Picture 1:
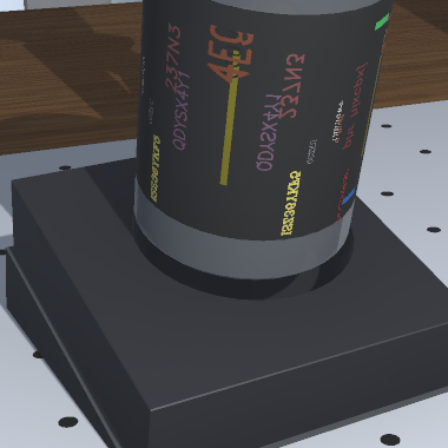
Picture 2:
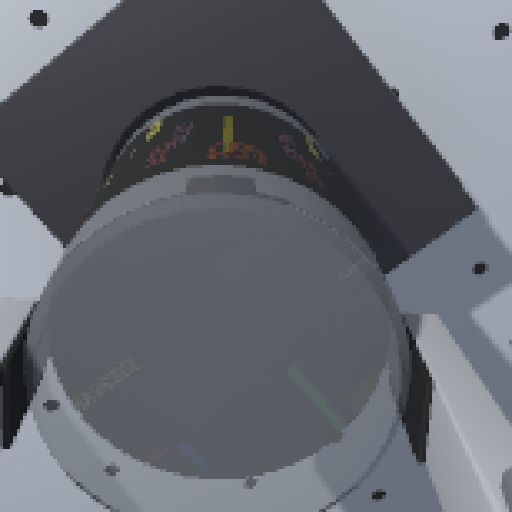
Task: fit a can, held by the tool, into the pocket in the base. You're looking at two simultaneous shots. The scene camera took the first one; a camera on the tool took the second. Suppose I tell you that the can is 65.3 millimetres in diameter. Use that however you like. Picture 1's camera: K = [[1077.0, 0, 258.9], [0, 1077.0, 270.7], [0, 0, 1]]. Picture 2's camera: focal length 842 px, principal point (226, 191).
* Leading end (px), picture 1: (241, 216)
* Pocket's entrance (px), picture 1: (243, 228)
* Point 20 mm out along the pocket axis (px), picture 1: (250, 173)
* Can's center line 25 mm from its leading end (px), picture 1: (250, 146)
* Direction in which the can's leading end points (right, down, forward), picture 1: [-0.11, 0.78, 0.61]
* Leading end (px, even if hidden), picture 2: (222, 208)
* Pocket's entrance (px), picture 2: (219, 203)
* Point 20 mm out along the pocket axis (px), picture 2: (217, 224)
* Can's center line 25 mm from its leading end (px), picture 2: (221, 236)
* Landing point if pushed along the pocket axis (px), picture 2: (222, 204)
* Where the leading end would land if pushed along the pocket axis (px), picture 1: (240, 227)
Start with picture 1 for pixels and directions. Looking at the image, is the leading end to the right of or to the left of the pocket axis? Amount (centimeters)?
Left, 0.11 cm
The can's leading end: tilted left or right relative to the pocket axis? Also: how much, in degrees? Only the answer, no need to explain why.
0°
